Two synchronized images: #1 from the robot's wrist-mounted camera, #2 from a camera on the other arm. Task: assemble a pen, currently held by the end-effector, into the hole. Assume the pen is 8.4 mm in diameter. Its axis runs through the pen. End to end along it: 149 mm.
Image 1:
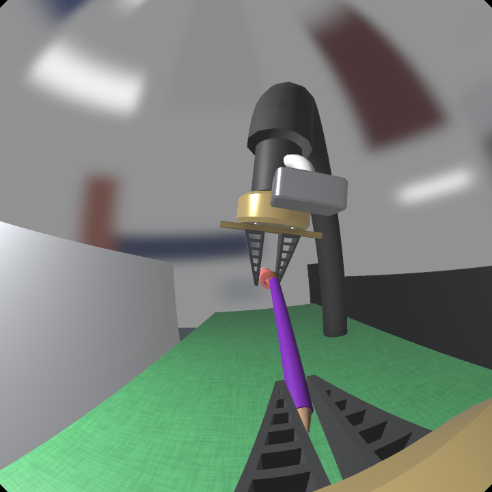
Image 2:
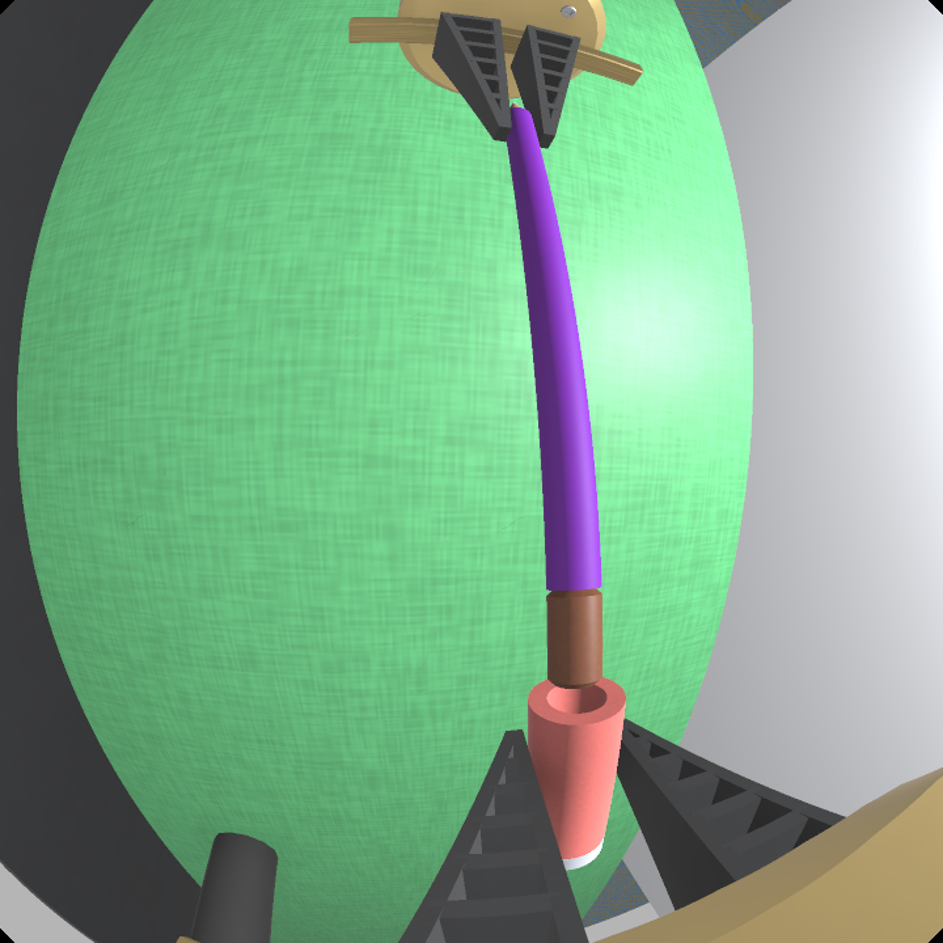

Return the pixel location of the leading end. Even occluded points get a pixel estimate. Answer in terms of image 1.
(272,275)
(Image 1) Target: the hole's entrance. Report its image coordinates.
(269,280)
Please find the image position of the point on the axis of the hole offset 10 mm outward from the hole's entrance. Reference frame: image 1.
(270,281)
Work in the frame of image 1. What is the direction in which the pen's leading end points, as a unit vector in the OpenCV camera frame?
[0.04, -0.22, 0.97]
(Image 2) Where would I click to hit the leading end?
(574,682)
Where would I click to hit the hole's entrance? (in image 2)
(577,697)
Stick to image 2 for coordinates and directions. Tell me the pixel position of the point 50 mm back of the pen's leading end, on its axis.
(559,372)
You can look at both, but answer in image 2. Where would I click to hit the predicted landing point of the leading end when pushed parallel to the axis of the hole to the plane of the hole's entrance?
(573,715)
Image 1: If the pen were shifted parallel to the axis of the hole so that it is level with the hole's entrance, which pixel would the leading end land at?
(271,274)
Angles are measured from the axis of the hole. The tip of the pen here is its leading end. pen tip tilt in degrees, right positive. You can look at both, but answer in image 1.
4
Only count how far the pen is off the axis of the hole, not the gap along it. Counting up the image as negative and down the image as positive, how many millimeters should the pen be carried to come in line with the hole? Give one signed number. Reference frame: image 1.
+5.1 mm
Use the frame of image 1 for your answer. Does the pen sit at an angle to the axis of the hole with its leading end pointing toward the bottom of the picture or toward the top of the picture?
Up
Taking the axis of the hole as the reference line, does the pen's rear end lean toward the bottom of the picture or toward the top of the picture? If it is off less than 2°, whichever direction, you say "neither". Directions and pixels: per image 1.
Down
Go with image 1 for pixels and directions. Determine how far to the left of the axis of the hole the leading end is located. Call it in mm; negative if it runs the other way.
-2.6
